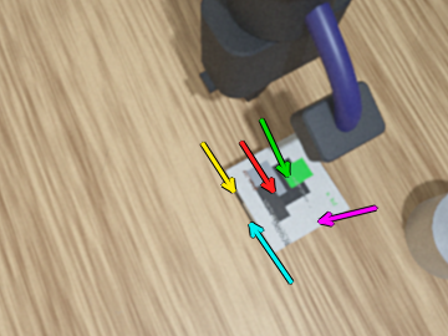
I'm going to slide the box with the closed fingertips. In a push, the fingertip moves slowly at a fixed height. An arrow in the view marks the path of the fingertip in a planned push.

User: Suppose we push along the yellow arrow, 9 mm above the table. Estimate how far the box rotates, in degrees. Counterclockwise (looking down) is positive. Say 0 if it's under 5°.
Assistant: 13
